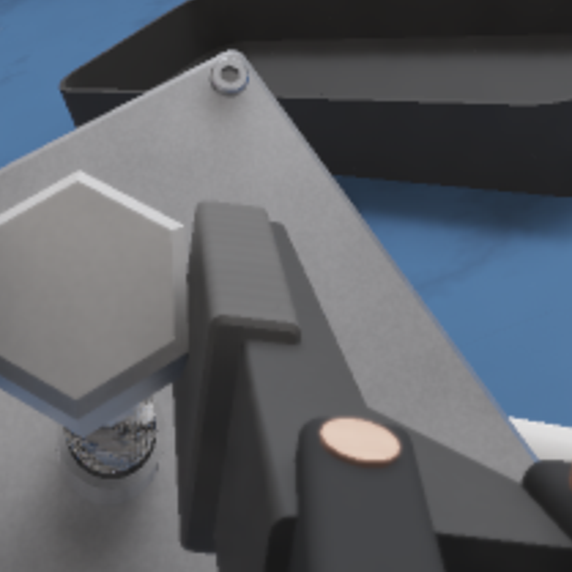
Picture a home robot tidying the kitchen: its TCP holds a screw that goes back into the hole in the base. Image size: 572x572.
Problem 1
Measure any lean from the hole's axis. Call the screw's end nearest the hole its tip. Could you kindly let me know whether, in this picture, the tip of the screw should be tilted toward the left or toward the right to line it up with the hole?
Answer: The tip should be tilted toward the left.

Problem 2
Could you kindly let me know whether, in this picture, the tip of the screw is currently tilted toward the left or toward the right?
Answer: The tip is tilted toward the right.

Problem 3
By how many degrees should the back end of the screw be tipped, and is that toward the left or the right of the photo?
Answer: 4°, toward the right.

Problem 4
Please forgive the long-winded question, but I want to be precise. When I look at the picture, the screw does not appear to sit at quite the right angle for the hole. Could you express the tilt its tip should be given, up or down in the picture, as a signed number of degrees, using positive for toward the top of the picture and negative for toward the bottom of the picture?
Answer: -3°

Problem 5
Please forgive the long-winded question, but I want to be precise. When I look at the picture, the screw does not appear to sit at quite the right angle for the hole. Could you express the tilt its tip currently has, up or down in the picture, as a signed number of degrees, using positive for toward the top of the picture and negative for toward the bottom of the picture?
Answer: +3°

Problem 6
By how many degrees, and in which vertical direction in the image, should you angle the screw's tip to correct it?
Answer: 3° down
